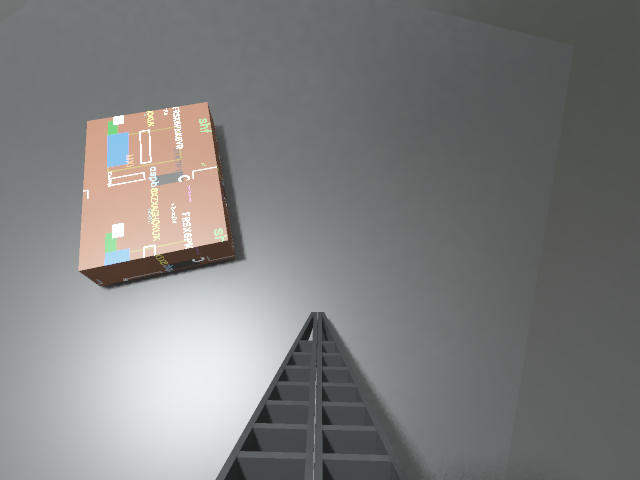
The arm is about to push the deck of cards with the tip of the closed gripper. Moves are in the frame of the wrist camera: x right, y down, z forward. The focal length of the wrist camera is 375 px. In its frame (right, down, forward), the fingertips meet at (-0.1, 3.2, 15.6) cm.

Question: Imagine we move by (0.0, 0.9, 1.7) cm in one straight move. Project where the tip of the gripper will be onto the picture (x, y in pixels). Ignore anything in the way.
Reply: (317, 329)

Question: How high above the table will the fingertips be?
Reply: -1.3 cm

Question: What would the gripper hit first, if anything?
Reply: The table

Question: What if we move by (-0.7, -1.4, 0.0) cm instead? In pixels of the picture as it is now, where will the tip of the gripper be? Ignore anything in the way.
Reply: (300, 283)

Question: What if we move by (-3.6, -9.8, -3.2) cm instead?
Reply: (209, 40)
